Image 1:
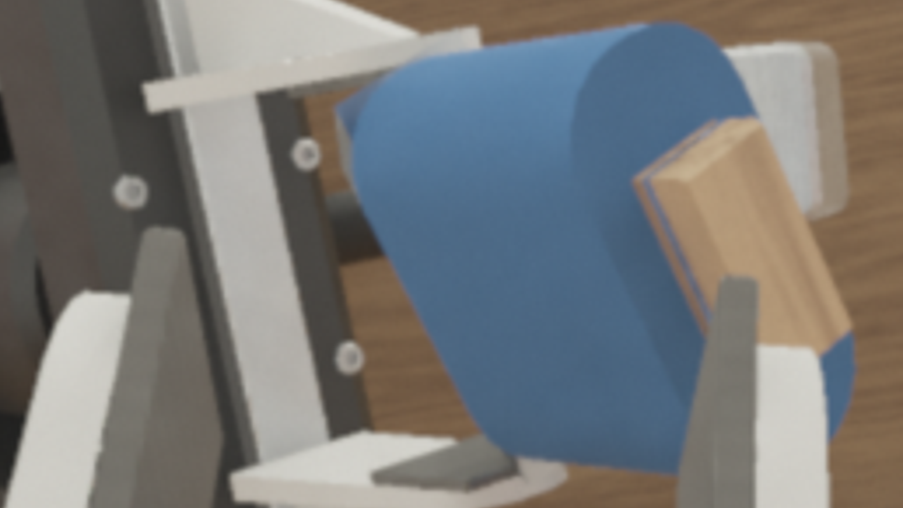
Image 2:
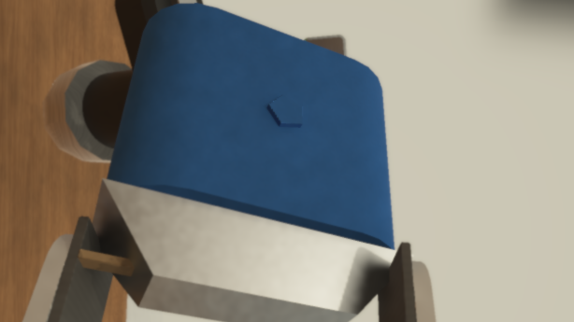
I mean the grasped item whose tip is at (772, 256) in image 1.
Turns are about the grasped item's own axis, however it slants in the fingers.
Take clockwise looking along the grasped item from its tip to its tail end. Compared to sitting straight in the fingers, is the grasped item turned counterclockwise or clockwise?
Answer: counterclockwise
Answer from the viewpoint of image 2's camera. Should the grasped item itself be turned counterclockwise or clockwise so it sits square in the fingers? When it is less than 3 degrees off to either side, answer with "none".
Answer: counterclockwise
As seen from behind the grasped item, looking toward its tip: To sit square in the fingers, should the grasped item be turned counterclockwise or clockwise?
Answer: counterclockwise
